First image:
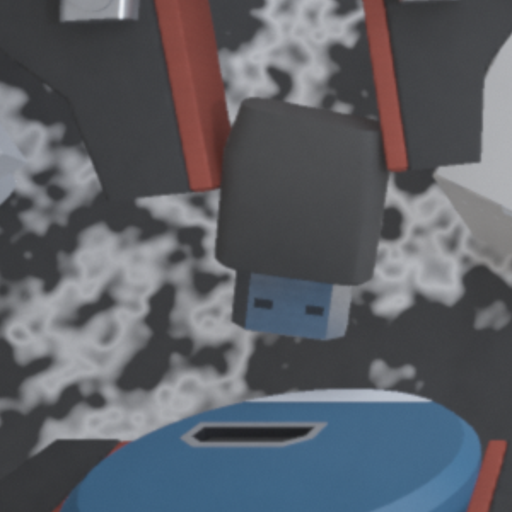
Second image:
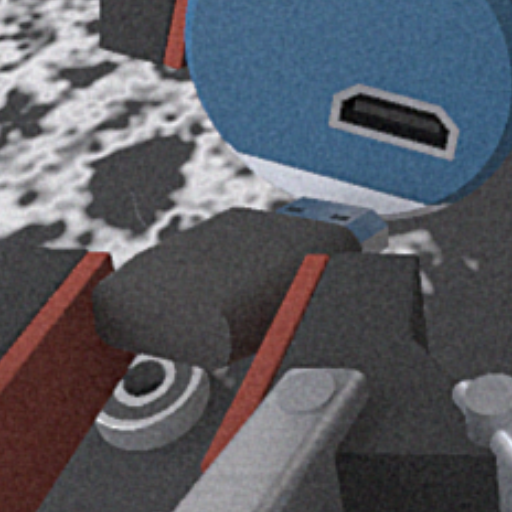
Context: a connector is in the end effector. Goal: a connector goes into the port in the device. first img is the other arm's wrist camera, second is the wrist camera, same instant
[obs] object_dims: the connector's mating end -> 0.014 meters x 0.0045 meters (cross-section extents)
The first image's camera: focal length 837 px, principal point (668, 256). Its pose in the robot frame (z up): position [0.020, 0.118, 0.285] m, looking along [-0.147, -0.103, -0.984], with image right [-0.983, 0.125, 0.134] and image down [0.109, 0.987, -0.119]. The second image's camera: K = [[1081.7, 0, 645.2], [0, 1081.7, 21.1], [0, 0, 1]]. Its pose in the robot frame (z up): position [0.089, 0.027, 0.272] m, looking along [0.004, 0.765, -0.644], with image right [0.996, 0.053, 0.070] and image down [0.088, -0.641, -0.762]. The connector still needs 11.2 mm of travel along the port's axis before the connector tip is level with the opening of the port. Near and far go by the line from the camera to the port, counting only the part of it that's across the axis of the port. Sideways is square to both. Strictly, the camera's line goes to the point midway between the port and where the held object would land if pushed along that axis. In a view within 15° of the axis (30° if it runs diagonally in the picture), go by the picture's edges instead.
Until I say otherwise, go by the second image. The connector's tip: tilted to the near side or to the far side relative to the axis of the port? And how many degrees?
Far side, 1 degree
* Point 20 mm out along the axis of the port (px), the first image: (233, 280)
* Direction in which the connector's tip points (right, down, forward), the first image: [-0.25, 0.92, 0.31]
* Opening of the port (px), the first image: (250, 434)
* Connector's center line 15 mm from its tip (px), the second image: (258, 266)
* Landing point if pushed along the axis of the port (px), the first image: (296, 407)
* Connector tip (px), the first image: (288, 328)
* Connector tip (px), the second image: (338, 219)
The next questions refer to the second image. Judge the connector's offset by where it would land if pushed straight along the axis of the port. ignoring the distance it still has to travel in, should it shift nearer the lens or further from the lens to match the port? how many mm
nearer the lens, 9.0 mm
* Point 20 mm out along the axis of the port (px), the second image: (337, 198)
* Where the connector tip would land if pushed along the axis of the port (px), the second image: (370, 174)
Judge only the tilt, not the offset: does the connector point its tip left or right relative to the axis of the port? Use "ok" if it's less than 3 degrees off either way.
Right
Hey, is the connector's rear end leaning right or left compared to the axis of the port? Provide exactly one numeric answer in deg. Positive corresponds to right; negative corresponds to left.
-16
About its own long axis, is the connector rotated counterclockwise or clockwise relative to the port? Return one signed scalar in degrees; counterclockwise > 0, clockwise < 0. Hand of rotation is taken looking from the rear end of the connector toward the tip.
14
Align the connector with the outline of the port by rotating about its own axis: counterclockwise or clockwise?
Clockwise
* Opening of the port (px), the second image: (395, 119)
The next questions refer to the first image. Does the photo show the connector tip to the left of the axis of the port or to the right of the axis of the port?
Right
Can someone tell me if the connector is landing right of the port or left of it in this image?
It's landing right of it.
